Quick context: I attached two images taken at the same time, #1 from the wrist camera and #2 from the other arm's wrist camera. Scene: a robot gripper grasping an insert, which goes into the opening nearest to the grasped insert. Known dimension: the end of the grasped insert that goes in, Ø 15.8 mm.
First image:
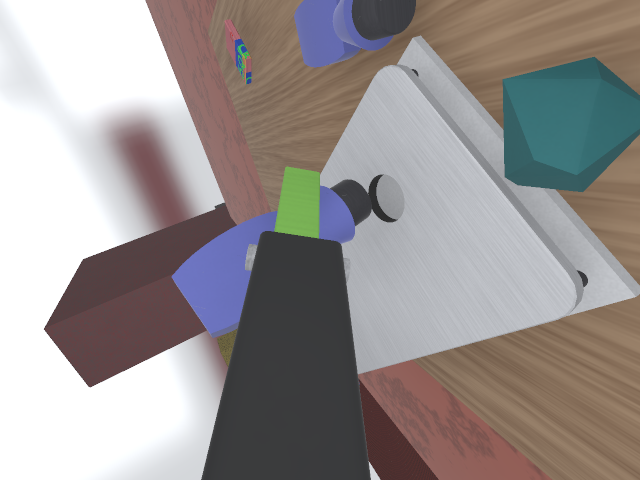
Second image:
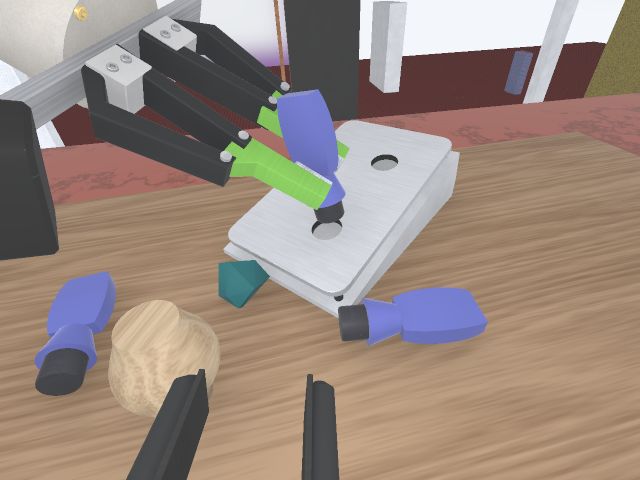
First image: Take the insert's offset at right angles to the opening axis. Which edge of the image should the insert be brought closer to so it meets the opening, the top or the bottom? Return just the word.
bottom
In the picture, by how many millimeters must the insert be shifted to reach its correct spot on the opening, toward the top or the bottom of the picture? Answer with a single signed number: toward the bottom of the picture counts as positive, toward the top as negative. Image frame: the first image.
+3 mm
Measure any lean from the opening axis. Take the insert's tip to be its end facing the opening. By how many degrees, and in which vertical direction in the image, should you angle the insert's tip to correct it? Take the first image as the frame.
14° down
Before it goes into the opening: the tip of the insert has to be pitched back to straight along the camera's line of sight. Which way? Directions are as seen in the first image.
Away from the lens
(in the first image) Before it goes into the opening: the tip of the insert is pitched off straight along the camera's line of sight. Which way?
Toward the lens
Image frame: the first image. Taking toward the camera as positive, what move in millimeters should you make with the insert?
3 mm
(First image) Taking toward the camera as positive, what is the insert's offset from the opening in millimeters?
-3 mm
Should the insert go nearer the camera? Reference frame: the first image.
Yes
